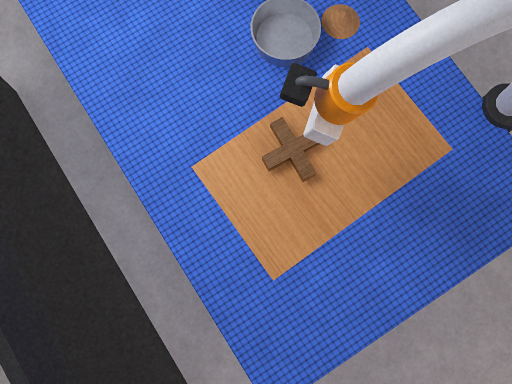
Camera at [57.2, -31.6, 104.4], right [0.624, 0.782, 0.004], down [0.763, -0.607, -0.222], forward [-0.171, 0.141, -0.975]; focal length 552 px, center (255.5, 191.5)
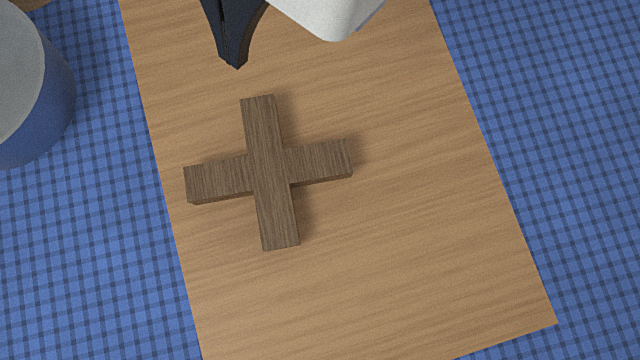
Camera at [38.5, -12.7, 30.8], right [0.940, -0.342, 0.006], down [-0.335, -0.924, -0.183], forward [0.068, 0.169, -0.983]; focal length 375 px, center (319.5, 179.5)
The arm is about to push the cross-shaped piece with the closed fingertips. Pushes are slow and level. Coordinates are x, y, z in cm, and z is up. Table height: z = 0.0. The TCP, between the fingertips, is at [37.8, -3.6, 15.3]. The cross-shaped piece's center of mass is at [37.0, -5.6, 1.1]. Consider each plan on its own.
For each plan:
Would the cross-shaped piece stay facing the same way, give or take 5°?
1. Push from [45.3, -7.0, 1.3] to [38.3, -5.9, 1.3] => Yes.
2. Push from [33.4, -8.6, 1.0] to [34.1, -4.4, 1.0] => No.
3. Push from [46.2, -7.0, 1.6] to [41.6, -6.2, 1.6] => Yes.
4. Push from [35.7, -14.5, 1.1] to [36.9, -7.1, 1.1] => Yes.
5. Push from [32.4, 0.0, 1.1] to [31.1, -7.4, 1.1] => No.
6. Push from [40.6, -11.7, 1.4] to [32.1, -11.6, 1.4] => No.
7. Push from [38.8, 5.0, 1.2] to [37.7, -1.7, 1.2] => Yes.
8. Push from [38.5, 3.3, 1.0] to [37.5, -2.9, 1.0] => Yes.
